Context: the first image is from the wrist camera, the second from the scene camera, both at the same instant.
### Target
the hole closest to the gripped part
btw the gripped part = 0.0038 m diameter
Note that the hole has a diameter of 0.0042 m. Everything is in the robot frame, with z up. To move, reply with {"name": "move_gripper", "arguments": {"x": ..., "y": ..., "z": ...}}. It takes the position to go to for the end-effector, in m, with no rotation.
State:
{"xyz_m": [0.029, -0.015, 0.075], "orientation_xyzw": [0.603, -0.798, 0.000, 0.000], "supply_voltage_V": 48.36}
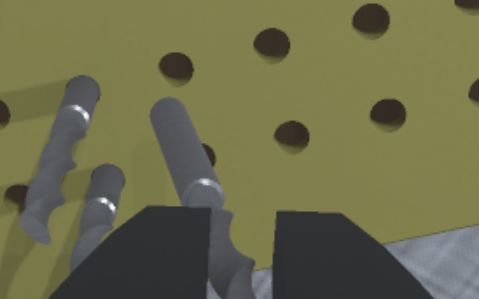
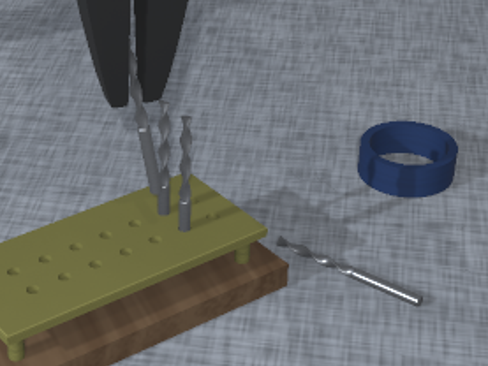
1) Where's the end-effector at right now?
[0.029, -0.015, 0.075]
